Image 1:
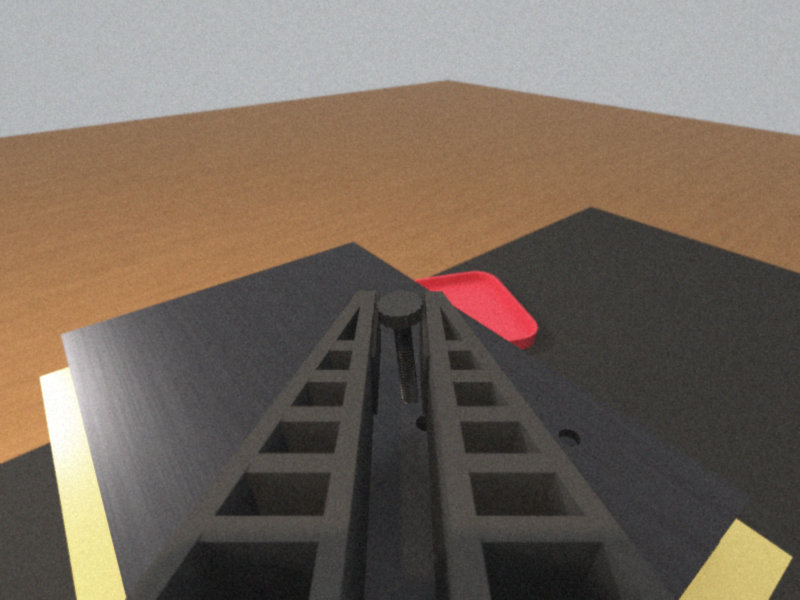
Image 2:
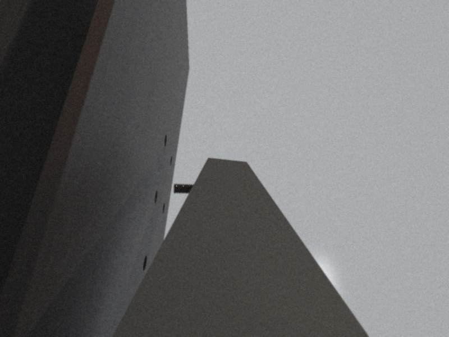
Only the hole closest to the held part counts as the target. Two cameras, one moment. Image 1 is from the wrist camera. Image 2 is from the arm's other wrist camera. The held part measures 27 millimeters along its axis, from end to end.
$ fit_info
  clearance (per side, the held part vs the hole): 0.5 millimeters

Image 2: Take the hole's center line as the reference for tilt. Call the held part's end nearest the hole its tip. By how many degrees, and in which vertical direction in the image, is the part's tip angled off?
4° down
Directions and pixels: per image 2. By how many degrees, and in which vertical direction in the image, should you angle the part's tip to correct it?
4° up
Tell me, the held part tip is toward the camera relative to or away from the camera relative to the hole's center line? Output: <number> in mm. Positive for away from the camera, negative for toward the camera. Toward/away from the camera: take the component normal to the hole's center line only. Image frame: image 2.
-1.3
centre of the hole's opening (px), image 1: (426, 423)
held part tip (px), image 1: (410, 399)
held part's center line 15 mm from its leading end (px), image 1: (404, 349)
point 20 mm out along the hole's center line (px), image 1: (428, 359)
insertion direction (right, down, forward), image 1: [0.00, 0.84, 0.55]
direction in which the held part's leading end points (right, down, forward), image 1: [0.09, 0.84, 0.54]
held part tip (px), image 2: (174, 188)
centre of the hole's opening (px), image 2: (156, 197)
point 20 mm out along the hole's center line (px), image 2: (208, 202)
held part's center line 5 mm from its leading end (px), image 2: (187, 188)
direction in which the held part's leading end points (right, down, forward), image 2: [-1.00, -0.03, -0.02]
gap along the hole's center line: 6.6 mm
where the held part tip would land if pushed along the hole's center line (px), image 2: (156, 186)
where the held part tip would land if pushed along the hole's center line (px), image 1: (410, 418)
